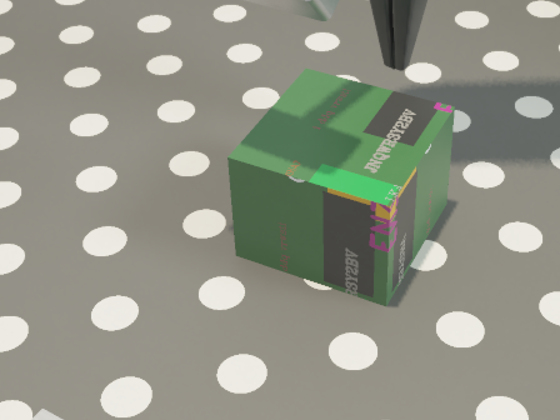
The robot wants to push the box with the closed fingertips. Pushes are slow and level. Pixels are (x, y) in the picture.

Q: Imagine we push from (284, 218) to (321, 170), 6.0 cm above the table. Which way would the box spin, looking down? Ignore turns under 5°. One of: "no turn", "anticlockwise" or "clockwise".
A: no turn
